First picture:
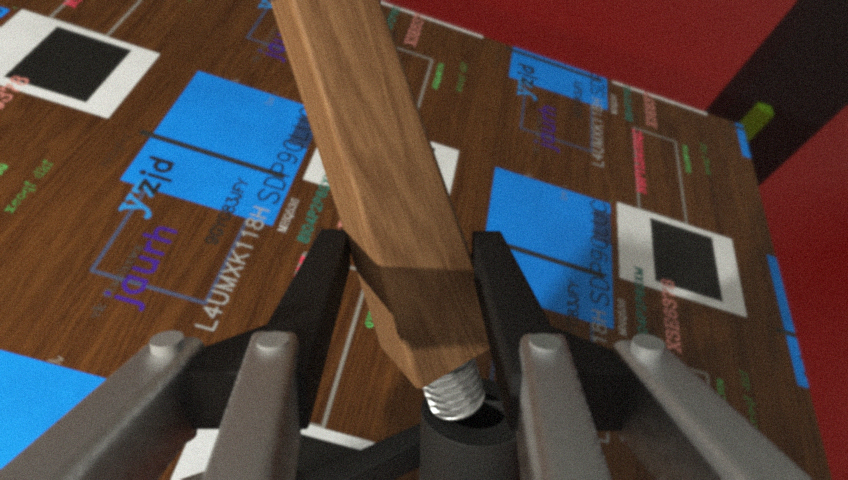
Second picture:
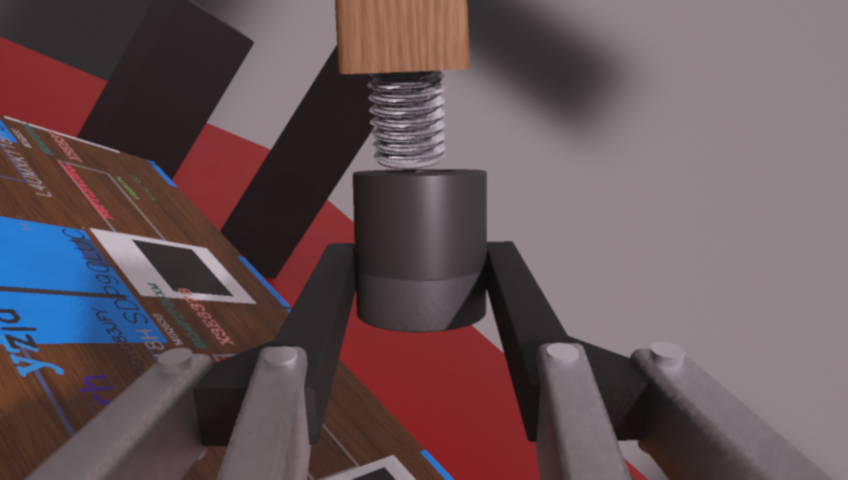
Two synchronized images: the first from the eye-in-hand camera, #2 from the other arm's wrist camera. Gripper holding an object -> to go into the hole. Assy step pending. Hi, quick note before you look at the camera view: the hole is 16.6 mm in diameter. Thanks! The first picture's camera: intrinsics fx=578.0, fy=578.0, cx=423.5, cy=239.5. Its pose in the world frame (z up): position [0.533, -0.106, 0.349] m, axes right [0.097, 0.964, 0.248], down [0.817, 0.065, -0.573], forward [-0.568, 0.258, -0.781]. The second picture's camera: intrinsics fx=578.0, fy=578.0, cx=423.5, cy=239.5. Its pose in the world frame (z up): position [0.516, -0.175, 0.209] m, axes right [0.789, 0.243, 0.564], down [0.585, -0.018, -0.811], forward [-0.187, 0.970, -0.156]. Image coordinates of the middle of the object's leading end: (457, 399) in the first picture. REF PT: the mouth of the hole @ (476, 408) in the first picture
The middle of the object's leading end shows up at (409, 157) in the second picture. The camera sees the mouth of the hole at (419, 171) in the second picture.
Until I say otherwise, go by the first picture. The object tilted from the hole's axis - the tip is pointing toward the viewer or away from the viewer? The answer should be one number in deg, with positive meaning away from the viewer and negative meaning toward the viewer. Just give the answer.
9

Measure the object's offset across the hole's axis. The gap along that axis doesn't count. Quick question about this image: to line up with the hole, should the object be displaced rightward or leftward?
It should be displaced rightward.

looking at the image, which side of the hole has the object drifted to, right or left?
left

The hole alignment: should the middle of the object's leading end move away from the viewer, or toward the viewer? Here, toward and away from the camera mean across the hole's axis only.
Away

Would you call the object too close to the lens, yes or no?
Yes

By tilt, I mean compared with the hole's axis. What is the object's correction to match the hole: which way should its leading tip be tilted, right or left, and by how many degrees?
Left, 16 degrees

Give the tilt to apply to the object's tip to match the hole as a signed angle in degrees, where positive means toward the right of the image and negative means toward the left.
-16°
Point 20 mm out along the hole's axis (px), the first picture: (479, 346)
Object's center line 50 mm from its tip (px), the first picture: (405, 245)
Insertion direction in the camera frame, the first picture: [-0.02, 0.93, 0.36]
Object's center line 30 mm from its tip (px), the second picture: (402, 10)
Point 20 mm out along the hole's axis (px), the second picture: (418, 80)
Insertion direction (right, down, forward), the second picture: [0.01, 0.99, 0.16]
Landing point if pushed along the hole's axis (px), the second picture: (409, 172)
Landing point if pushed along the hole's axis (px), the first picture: (457, 409)
